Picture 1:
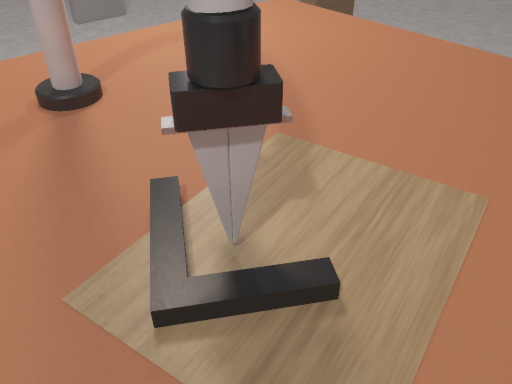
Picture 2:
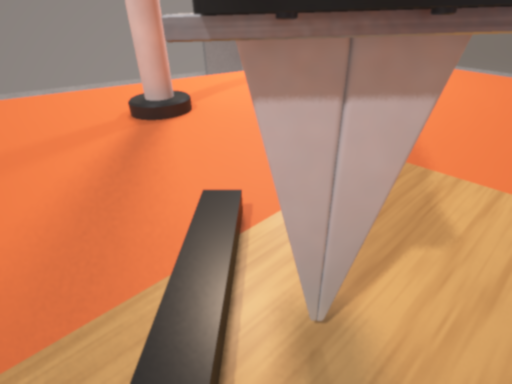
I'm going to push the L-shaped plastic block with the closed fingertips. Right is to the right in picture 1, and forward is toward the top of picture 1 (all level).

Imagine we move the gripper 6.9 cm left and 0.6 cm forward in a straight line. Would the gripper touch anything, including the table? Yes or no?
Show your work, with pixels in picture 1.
Path of the gripper's tip: (232, 241) to (156, 237)
Height above the table: 0.7 cm to 0.7 cm
After 3.9 cm, a finger hits the L-shaped plastic block at (182, 231).
Answer: Yes
